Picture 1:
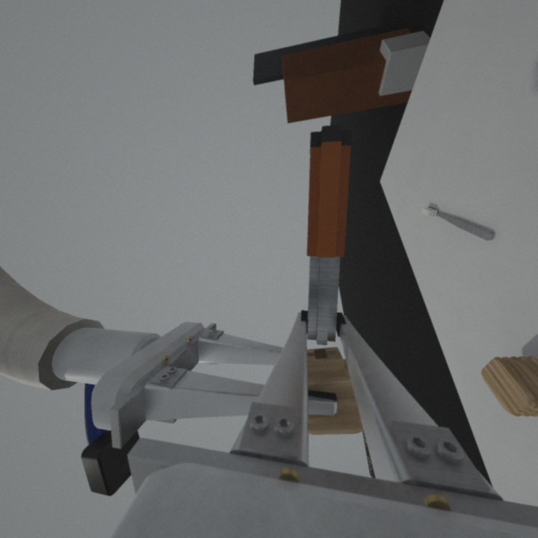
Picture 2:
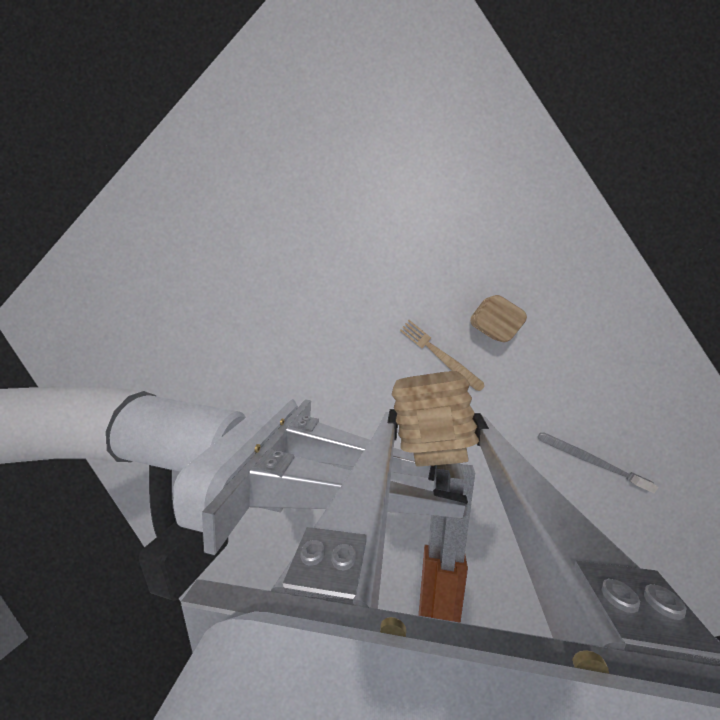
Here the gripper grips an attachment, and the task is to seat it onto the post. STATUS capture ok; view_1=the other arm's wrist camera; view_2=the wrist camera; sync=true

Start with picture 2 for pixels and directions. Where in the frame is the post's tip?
(455, 467)
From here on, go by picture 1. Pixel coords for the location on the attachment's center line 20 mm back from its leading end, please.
(324, 381)
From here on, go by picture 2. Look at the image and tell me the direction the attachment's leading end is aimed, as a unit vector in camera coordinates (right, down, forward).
[0.17, 0.98, 0.04]
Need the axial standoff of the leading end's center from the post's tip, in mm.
7.5
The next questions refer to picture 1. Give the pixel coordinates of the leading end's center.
(320, 353)
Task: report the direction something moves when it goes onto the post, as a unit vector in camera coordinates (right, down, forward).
[0.01, -0.99, -0.15]
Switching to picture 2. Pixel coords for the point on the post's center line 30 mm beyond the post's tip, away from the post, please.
(460, 420)
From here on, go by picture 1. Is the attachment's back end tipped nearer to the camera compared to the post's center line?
yes
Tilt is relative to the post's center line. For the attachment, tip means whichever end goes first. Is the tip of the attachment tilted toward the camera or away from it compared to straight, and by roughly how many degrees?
Away from the camera, 12°
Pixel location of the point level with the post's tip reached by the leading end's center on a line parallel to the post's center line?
(321, 344)
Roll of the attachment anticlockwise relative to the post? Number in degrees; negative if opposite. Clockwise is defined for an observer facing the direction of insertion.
0
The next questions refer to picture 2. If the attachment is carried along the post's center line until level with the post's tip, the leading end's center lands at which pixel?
(438, 465)
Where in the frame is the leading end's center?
(439, 454)
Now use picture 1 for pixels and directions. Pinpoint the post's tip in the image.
(320, 338)
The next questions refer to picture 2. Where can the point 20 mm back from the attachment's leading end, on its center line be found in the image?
(434, 421)
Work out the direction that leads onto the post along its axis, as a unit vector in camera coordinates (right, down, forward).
[-0.01, 0.97, 0.26]
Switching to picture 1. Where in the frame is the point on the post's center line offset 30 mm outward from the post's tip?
(319, 373)
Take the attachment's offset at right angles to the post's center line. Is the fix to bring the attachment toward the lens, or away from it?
Away from the lens, 9.4 mm.
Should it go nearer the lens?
No
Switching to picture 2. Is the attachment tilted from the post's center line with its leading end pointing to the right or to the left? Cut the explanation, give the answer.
right
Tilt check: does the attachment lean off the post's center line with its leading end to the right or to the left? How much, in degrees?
14 degrees right
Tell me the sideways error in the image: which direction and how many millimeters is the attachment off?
Left, 9.2 mm
